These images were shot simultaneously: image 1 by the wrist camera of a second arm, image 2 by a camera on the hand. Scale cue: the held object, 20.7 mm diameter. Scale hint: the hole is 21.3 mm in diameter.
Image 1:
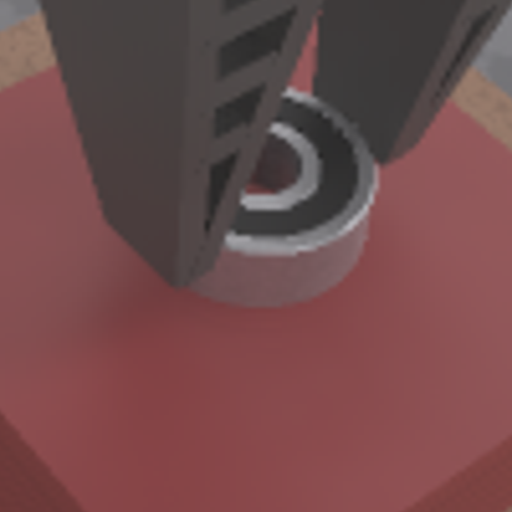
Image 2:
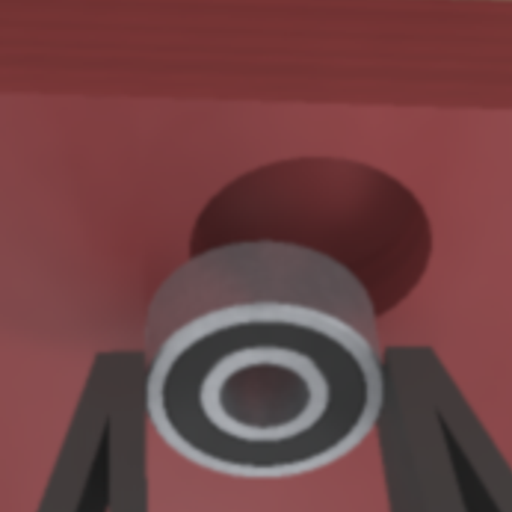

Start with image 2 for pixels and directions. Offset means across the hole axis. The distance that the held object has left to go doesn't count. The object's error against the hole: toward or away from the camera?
Away

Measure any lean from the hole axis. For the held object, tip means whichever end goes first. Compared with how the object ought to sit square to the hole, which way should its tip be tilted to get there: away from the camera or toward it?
Toward it

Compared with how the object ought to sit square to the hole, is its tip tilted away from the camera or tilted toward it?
Away from the camera

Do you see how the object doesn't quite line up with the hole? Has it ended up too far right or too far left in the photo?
It's ended up too far left.
